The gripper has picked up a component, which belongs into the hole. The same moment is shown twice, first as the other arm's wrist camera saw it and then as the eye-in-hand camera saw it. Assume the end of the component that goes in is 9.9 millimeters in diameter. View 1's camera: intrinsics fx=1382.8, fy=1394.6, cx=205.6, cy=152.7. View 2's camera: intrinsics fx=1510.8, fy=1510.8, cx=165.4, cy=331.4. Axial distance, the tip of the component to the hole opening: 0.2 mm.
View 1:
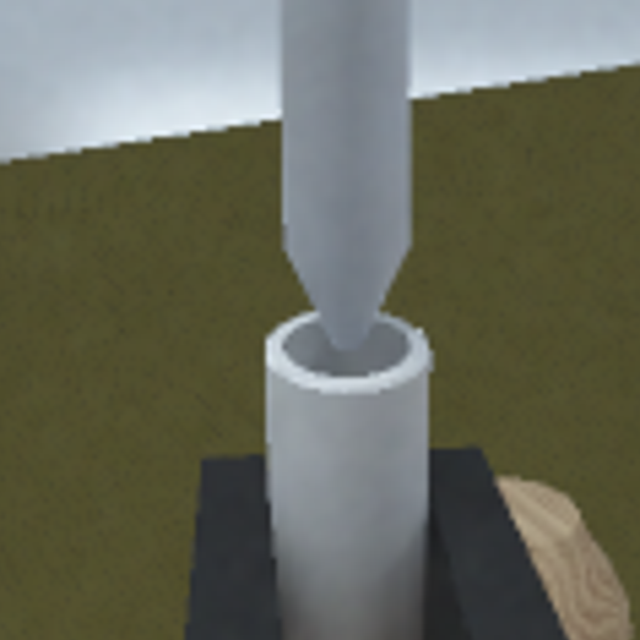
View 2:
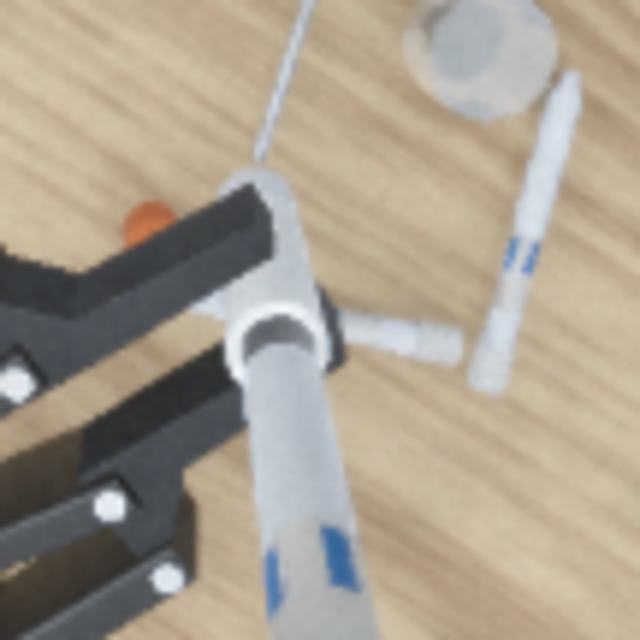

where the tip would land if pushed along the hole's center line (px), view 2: [278, 350]
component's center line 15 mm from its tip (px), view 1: [345, 170]
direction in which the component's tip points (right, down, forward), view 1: [0.04, 0.93, 0.35]
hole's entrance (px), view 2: [278, 350]
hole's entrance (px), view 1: [346, 345]
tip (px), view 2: [278, 351]
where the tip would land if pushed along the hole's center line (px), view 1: [346, 345]
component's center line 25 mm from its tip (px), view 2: [292, 436]
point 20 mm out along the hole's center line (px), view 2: [289, 417]
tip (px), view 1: [346, 343]
